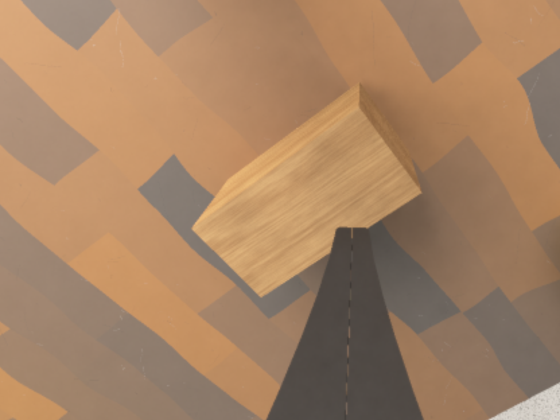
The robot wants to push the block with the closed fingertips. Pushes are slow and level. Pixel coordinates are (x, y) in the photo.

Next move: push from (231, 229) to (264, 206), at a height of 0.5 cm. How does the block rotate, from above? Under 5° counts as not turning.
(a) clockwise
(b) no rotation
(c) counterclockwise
b
